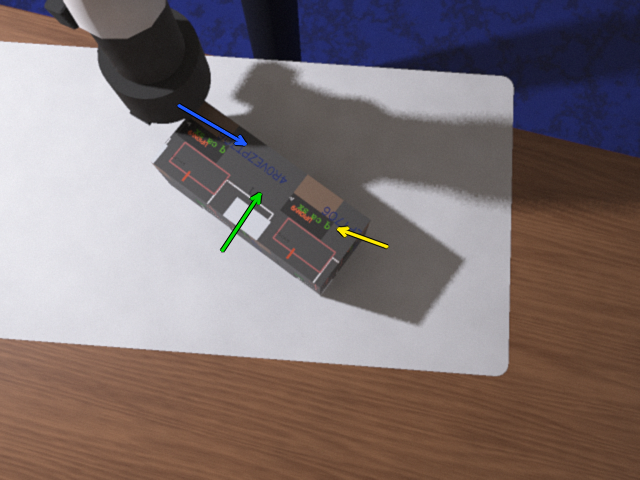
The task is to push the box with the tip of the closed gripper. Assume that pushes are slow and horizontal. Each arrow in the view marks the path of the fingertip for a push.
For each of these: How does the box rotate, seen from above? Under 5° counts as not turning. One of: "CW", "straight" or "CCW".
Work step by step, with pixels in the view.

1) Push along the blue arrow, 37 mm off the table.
Center of mass: (263, 201)
Path: (179, 105) to (244, 143)
Looking along the push, its line passes 41 mm left of the center of mass.
Pushing on the left turns it clockwise.
Answer: CW
